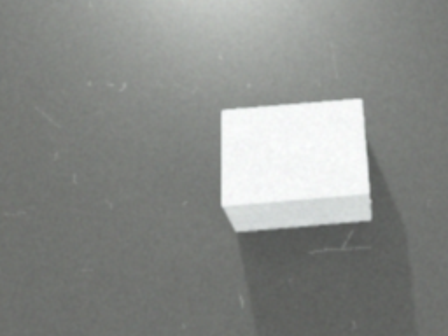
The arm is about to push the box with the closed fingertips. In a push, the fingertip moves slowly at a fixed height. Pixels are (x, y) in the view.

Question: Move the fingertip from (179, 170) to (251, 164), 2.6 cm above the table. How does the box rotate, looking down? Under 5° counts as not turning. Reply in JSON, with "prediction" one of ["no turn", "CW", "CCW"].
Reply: {"prediction": "no turn"}
